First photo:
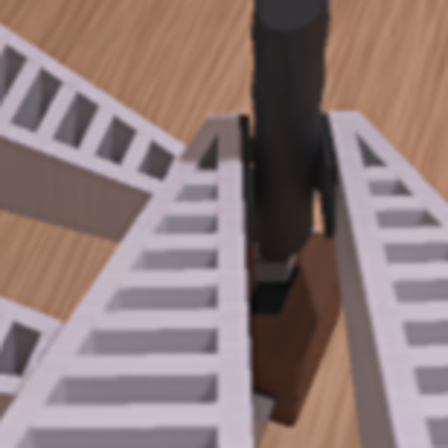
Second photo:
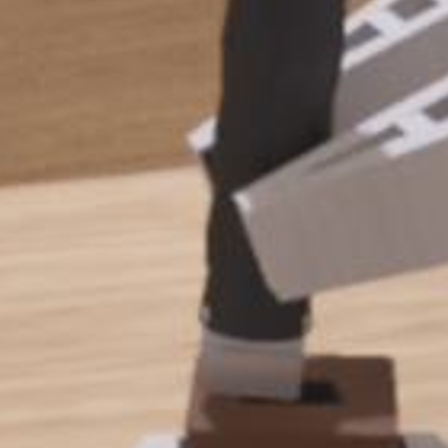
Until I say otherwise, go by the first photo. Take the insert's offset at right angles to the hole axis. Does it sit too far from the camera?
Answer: Yes.
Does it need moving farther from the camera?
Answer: No.
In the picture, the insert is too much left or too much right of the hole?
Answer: Too much right
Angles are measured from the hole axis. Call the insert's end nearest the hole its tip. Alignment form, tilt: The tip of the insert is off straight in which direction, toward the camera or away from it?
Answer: The tip is off straight by 5.7° away from the camera.
